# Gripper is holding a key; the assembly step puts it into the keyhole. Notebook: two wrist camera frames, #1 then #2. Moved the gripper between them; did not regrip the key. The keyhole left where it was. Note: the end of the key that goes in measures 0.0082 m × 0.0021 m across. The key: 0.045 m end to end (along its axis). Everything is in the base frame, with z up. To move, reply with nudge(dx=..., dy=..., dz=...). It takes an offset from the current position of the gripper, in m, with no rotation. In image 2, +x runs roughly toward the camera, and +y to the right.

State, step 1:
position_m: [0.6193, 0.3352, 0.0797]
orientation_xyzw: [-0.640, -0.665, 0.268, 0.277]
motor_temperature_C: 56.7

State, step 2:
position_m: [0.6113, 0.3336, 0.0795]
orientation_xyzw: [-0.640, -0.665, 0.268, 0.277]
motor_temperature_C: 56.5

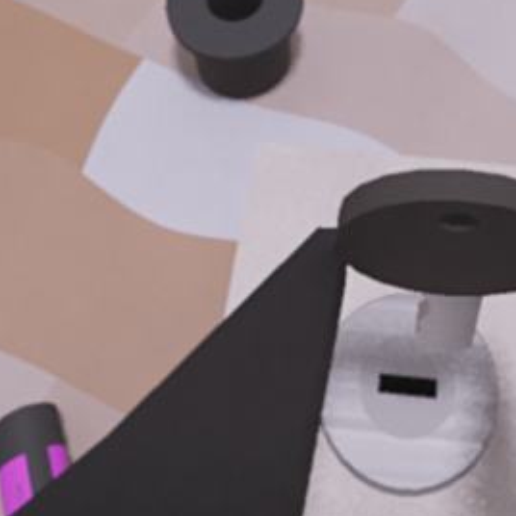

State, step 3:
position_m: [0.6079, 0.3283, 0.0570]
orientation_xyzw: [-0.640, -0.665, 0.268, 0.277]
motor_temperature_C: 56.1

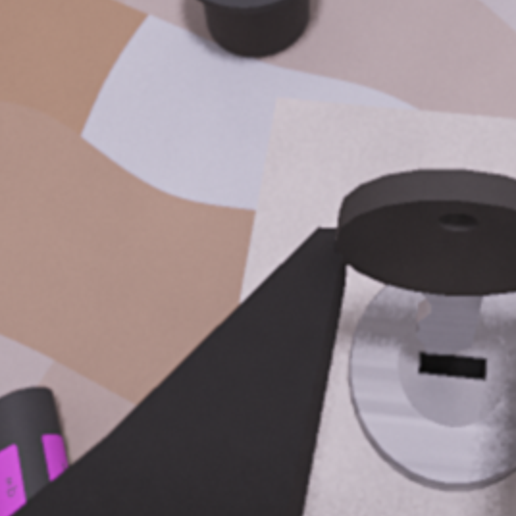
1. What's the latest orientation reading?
[-0.640, -0.665, 0.268, 0.277]
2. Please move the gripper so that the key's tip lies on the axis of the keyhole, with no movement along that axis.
nudge(dx=-0.0001, dy=0.0025, dz=0.0000)
